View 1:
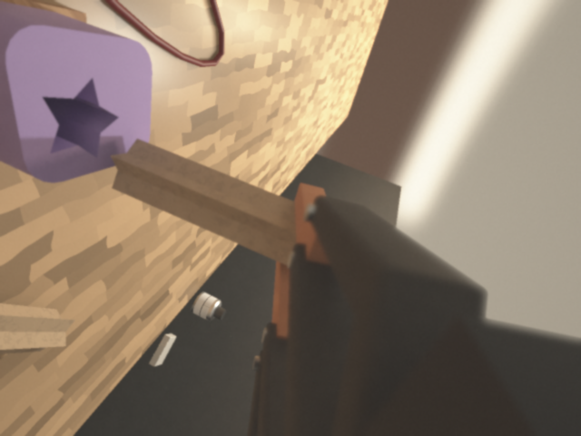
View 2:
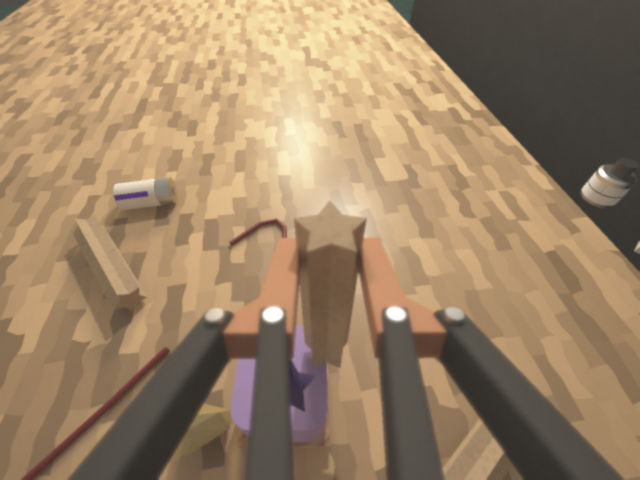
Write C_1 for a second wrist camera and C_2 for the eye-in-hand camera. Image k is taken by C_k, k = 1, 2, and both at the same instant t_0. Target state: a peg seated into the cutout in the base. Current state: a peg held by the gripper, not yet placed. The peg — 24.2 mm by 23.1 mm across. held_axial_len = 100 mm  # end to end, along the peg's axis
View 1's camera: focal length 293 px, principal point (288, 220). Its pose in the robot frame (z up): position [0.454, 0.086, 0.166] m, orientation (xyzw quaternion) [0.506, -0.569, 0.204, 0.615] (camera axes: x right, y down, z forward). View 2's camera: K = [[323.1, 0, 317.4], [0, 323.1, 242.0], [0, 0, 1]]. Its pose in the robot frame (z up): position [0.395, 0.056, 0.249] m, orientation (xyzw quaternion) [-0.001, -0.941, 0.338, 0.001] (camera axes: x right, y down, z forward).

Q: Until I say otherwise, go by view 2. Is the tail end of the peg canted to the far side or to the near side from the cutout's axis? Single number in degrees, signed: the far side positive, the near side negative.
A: 1.0
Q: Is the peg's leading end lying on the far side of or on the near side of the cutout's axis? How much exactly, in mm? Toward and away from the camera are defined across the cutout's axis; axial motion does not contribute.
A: Far side, 16.0 mm
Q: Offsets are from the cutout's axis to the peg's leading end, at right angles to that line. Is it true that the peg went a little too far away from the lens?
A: Yes
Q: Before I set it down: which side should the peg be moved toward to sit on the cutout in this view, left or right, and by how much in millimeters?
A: Left, 22.2 millimeters
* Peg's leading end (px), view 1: (130, 166)
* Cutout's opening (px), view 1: (82, 121)
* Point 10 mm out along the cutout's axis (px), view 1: (105, 131)
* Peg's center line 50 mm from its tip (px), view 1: (229, 207)
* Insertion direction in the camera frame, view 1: [-0.91, -0.39, 0.16]
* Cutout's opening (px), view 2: (288, 385)
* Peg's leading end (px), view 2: (326, 349)
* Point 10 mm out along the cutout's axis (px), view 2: (286, 379)
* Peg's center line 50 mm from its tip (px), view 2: (327, 304)
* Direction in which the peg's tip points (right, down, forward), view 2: [0.00, 0.65, 0.76]
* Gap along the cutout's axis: 3.8 mm
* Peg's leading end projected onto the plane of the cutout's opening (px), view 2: (326, 352)
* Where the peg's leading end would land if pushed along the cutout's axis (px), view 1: (123, 163)
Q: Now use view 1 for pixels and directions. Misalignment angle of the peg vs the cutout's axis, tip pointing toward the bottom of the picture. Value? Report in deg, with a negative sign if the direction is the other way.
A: 0.8
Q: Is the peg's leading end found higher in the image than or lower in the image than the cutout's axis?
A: Lower
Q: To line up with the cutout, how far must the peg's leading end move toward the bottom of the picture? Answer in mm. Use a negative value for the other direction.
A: -8.7
